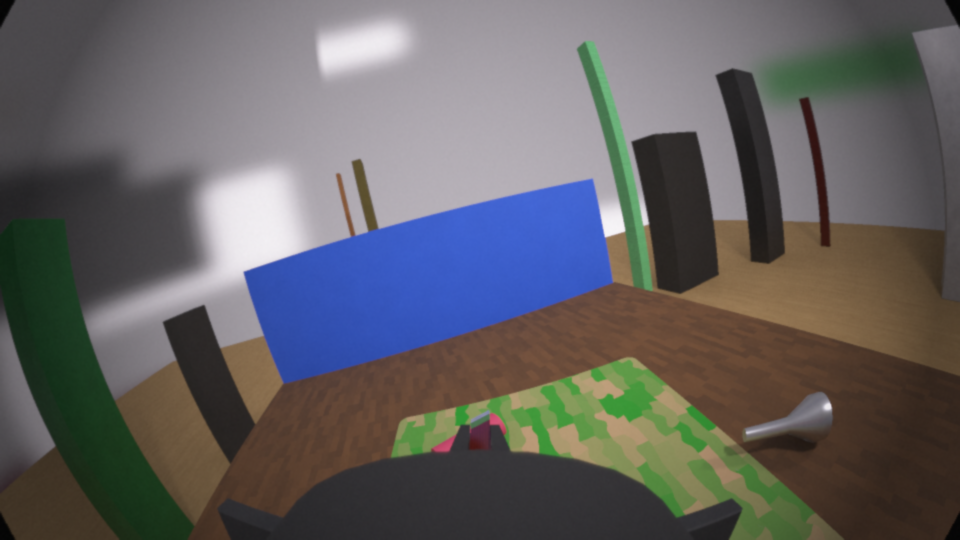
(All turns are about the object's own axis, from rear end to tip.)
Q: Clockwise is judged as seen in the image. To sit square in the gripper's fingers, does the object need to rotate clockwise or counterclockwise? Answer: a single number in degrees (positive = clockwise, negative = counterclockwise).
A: +31
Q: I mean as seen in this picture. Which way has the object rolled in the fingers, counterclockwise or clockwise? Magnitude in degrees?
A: Counterclockwise, 31°
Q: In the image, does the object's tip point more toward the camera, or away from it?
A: Away
